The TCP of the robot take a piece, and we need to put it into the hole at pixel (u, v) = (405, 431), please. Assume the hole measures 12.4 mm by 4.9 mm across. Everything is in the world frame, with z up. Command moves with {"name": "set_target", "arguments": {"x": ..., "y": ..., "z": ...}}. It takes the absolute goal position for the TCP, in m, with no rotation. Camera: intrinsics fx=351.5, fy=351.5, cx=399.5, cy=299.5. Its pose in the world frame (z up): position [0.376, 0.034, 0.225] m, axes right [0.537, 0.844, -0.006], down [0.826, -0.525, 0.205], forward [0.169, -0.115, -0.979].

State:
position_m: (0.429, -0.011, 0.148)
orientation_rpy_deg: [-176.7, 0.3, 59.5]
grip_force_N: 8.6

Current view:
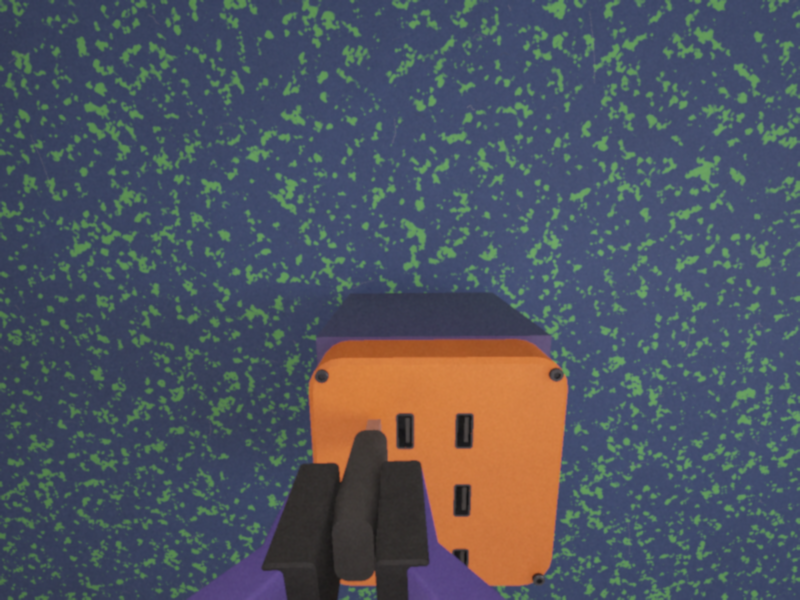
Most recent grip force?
8.6 N
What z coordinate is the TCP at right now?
0.148
